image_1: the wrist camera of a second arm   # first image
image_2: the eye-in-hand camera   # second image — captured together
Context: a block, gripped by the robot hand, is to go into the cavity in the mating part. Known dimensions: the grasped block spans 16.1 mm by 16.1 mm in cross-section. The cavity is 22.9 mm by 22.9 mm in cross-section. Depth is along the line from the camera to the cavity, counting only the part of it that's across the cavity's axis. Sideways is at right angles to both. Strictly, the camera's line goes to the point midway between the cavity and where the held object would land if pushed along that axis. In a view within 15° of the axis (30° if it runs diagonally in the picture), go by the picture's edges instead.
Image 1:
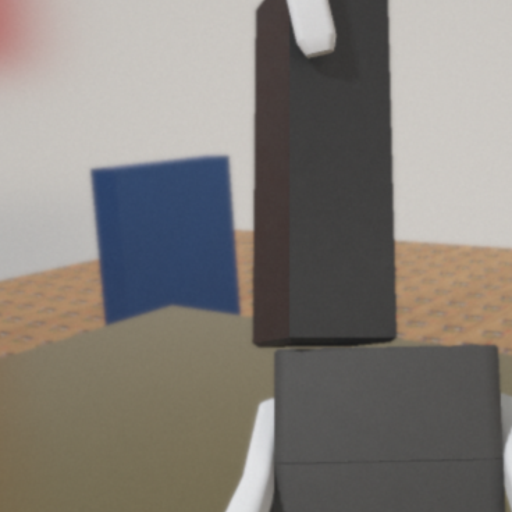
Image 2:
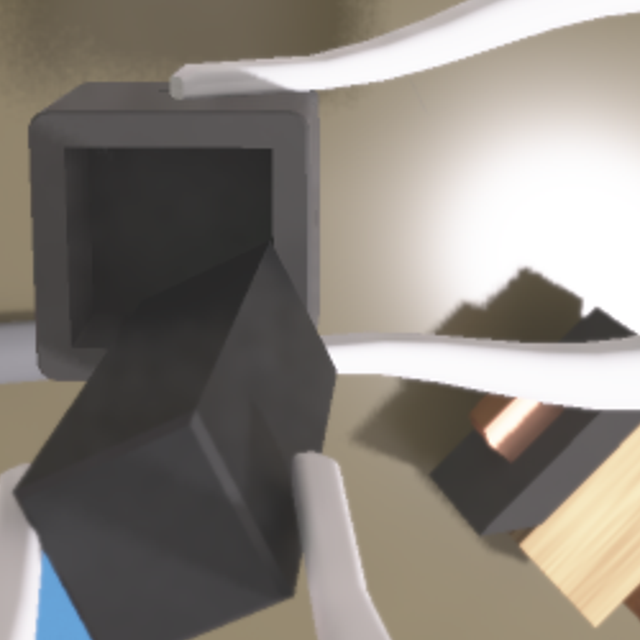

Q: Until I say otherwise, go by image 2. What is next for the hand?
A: Roll the block 26.6° clockwise, as seen from its back end. Move the block 10.7 mm left and 5.4 mm to the near side. Then push it straight in.
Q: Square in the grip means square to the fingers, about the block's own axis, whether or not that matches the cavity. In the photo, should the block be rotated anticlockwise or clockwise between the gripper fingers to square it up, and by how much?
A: It should be rotated 25.6° clockwise between the fingers.
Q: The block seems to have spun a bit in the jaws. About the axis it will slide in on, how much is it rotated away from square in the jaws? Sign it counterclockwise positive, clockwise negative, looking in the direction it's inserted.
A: 25.6°
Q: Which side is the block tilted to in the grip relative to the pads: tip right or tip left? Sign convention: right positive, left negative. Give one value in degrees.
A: 10.6
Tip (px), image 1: (322, 345)
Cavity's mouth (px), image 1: (386, 347)
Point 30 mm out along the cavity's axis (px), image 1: (382, 157)
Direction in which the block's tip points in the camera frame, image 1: [0.02, 0.98, -0.20]
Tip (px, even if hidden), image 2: (239, 333)
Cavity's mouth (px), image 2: (169, 250)
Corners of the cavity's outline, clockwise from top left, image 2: (63, 147), (272, 147), (274, 352), (70, 348)
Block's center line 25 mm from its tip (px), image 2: (206, 411)
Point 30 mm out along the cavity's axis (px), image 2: (123, 329)
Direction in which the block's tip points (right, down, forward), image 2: [0.18, -0.17, 0.97]
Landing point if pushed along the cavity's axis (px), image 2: (239, 332)
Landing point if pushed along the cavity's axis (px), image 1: (322, 348)
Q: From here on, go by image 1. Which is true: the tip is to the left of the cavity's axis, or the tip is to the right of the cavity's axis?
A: Left
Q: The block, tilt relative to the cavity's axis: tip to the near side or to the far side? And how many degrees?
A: Near side, 1.8°
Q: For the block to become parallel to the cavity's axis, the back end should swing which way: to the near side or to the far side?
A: Near side
